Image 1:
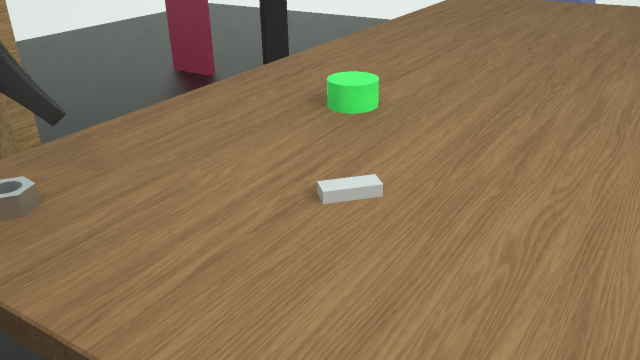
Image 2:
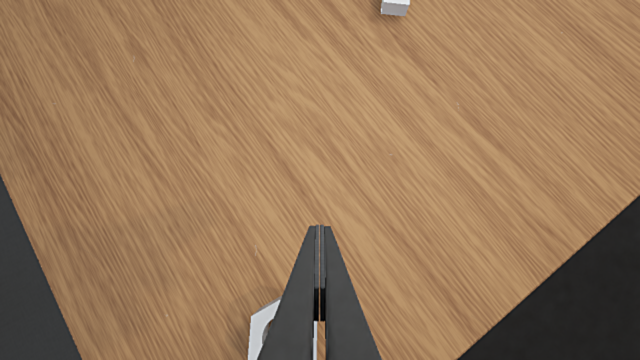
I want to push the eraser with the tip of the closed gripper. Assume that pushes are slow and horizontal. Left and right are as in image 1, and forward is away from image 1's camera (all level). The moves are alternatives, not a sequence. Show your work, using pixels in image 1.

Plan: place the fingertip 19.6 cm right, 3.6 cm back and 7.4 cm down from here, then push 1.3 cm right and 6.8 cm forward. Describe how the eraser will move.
Center of mass: (349, 188)
Path: (310, 219) to (326, 181)
Looking along the push, its line passes 2.3 cm left of the center of mass.
Pushing on the left turns it clockwise.
Answer: It slides, and turns clockwise by about 45° (seen from above).

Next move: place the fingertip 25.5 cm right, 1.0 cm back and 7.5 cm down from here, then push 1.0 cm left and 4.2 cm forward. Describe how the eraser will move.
Center of mass: (349, 188)
Path: (381, 203) to (366, 182)
Looking along the push, its line passes 1.8 cm right of the center of mass.
Pushing on the right turns it counterclockwise.
Answer: It slides, and turns counterclockwise by about 45° (seen from above).

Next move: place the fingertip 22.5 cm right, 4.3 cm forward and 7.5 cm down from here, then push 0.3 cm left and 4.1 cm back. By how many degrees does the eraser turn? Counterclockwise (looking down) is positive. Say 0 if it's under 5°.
Center of mass: (349, 188)
Path: (344, 177) to (342, 197)
Looking along the push, its line passes 0.6 cm right of the center of mass.
Pushing on the right turns it counterclockwise.
Answer: 37
